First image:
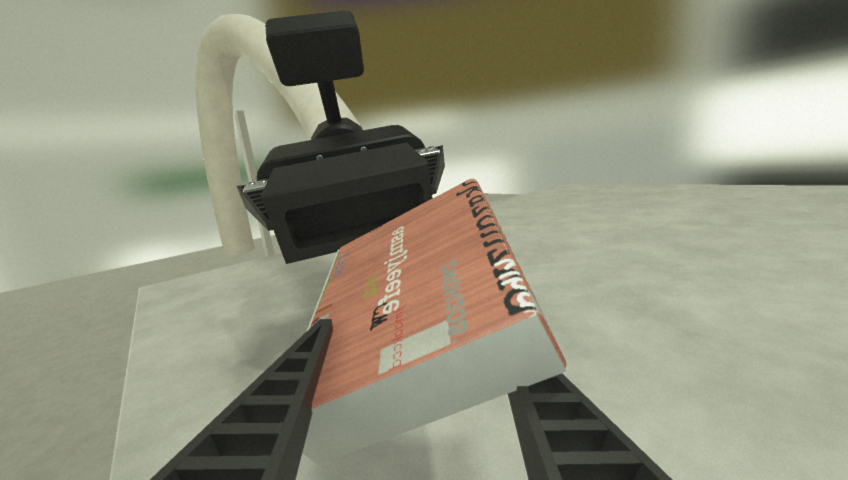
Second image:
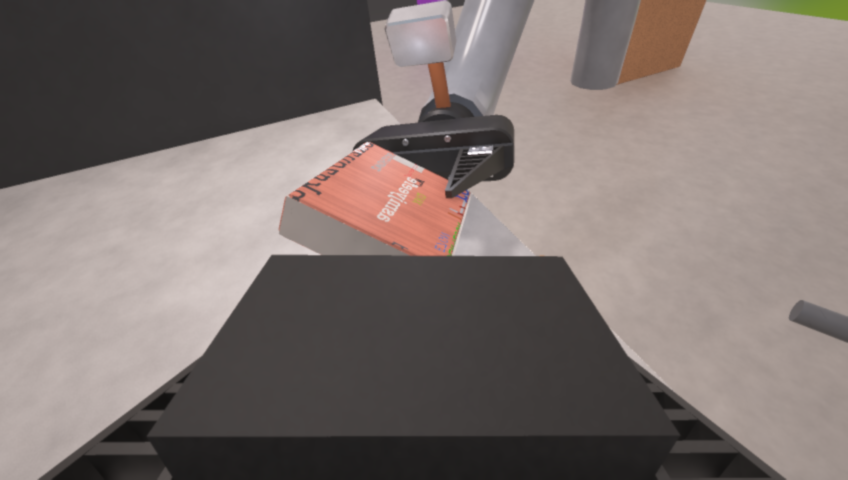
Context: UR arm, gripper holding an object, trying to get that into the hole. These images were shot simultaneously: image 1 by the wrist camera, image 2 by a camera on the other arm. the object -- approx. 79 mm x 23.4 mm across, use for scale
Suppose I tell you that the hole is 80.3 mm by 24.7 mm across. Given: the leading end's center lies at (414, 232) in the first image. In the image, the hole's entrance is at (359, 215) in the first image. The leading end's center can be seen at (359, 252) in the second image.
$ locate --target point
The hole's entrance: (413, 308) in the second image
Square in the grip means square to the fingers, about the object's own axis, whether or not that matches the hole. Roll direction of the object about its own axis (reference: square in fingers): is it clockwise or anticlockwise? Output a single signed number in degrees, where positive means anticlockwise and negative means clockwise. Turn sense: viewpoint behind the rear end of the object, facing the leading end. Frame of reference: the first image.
30
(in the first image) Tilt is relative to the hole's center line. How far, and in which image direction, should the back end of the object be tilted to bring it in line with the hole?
13° to the right
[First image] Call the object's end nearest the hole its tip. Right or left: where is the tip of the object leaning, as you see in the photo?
right
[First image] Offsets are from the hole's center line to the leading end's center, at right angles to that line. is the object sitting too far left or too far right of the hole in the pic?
too far right
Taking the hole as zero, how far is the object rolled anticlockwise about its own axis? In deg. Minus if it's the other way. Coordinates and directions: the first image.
22
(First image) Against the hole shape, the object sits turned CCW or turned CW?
CCW
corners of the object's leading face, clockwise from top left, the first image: (338, 249), (474, 177), (493, 213), (361, 279)
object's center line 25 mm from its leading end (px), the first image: (414, 257)
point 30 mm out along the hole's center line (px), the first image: (364, 237)
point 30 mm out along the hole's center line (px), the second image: (414, 262)
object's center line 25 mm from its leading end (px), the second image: (378, 228)
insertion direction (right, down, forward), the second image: [0.01, 0.50, -0.87]
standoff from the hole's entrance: 37.3 mm
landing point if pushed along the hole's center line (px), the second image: (344, 308)
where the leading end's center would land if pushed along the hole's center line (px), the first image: (400, 206)
